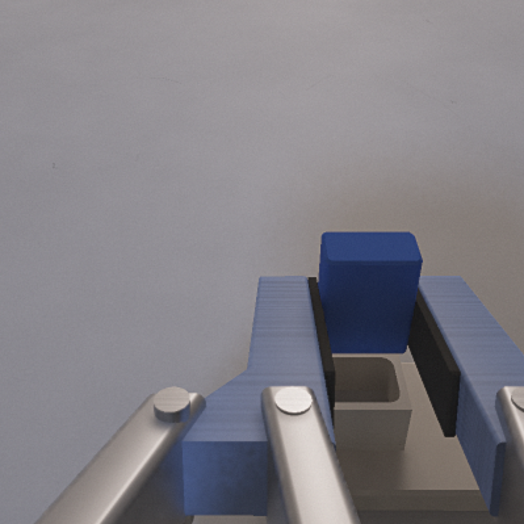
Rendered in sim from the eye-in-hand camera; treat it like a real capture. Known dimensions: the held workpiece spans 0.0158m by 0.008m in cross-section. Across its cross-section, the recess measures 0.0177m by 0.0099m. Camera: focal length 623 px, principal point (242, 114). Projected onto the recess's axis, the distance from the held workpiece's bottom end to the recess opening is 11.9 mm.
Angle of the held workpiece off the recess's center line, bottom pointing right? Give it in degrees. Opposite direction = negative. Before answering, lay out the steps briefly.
Bottom at (359, 337)
20 mm back along its center line: (369, 255)
If it were straight, that would be at (369, 256)
The difference has a component of 0.3 px right
At about 6.15 px/mm, that's 0.3 / 6.15 = 0.0 mm
Its top leans asin(0.0 / 20) = 0° that way
Final answer: 0
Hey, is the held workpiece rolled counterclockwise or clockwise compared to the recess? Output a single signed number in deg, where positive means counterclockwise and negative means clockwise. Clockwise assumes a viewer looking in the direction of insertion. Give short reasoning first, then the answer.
Across its bottom, its midline runs from (319, 337) to (400, 337)
Matched to the recess, that would run from (319, 337) to (400, 337)
So it's rolled about 0°
Final answer: 0
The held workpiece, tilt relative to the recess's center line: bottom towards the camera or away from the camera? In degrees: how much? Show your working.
If it were straight, the held workpiece would be seen about 40° from end-on
It's seen about 41° from end-on
Its top leans 41 - 40 = 1° away from the camera, so its bottom points towards the camera
Final answer: towards, 1°
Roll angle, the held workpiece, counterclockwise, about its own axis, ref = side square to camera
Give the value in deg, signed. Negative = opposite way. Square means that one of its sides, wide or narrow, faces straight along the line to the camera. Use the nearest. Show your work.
Across its bottom, its midline runs from (319, 337) to (400, 337)
Square to the camera, that would run from (319, 329) to (401, 345)
So it's rolled about 14° counterclockwise
Final answer: +14
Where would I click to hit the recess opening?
(351, 379)
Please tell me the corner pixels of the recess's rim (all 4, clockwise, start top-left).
(303, 357), (392, 357), (402, 402), (307, 402)
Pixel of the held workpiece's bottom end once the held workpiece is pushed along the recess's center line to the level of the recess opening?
(354, 379)
